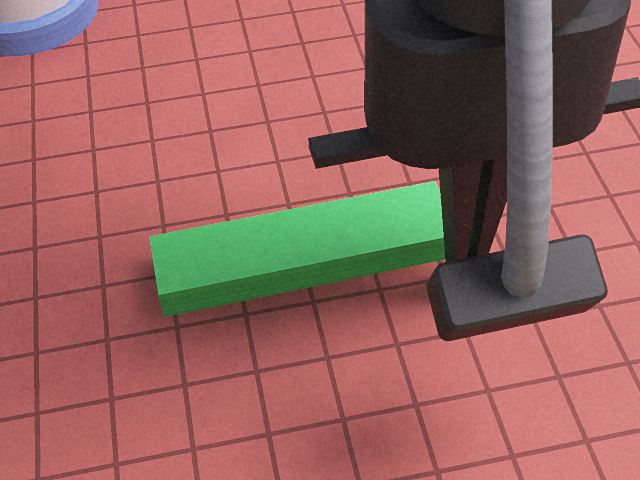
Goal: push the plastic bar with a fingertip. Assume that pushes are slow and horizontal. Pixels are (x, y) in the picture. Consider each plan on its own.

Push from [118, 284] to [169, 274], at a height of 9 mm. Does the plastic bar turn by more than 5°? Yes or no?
No

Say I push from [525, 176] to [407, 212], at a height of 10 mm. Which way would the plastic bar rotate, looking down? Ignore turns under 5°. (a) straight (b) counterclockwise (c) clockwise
a

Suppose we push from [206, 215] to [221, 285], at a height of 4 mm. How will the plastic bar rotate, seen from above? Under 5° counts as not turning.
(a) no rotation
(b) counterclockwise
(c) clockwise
b

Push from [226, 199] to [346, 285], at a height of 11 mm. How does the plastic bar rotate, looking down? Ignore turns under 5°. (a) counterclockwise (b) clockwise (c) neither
a

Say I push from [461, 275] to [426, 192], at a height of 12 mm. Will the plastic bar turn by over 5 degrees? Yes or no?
Yes

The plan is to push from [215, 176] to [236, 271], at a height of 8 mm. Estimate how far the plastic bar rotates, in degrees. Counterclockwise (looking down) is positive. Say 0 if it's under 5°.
23
